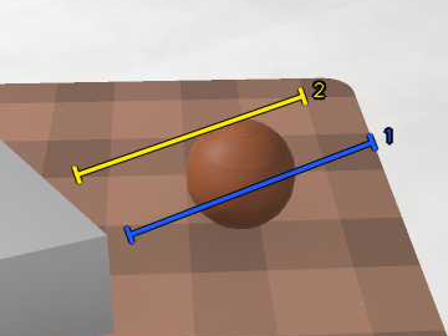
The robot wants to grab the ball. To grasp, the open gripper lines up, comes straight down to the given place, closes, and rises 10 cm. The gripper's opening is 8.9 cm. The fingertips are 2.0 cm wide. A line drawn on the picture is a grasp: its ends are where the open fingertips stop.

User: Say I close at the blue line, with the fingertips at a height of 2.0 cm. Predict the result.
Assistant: It's held firmly, and lifts cleanly.
